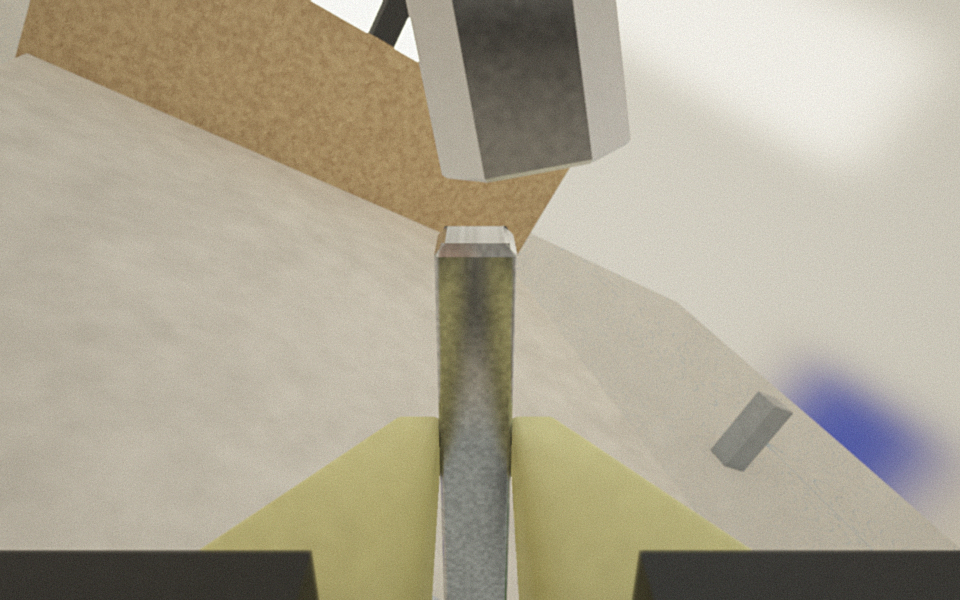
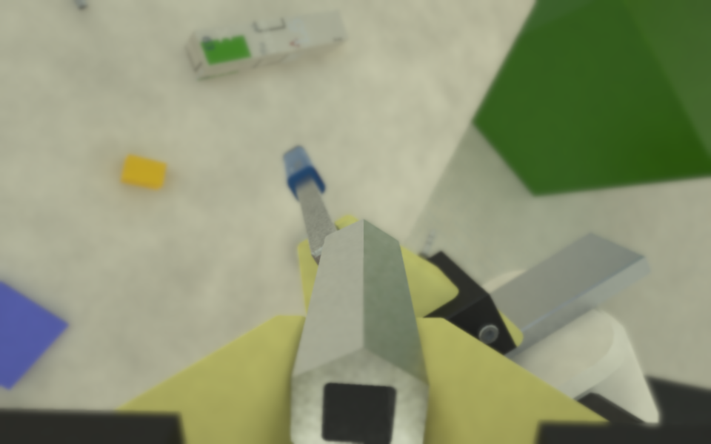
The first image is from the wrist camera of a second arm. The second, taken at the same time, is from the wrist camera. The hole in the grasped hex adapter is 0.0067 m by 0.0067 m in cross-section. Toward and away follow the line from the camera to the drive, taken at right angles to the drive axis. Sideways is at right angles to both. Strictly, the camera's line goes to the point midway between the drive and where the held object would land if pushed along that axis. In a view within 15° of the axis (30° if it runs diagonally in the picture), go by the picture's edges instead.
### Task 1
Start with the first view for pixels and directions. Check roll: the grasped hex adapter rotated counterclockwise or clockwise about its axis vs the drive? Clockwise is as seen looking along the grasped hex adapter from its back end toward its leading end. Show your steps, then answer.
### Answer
Across its leading end, its midline runs from (468, 168) to (613, 153)
Matched to the drive, that would run from (454, 177) to (617, 145)
So it's rolled about 33° clockwise
Answer: Clockwise
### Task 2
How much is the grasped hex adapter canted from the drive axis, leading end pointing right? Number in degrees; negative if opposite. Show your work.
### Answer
Leading end at (535, 161)
10 mm back along its center line: (513, 20)
If it were straight, that would be at (540, 17)
The difference has a component of 27.1 px left
At about 14.25 px/mm, that's 27.1 / 14.25 = 1.9 mm
Its back end leans asin(1.9 / 10) = 11° that way, so its leading end points right
Answer: +11
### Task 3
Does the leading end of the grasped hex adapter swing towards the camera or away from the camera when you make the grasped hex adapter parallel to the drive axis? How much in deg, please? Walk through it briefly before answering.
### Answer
If it were straight, the grasped hex adapter would be seen about 80° from end-on
It's seen about 82° from end-on
Its back end leans 82 - 80 = 2° away from the camera, so its leading end points towards the camera
Answer: Away, 2 degrees
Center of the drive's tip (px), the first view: (475, 234)
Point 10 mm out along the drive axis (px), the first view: (475, 103)
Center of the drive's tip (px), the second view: (334, 259)
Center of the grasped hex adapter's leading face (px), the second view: (361, 257)
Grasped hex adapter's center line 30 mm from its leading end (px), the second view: (359, 362)
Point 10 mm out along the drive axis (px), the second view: (341, 280)
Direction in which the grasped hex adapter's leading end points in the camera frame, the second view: [0.03, -0.31, 0.95]
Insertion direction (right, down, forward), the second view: [-0.16, -0.26, 0.95]
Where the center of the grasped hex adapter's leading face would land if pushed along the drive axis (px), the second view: (355, 247)
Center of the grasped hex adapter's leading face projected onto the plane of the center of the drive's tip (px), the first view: (532, 234)
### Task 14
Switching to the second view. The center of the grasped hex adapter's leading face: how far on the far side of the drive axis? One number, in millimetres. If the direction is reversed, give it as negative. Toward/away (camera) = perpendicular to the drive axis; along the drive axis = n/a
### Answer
-0.6
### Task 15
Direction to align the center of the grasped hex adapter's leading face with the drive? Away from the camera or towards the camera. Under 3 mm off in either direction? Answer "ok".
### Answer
ok
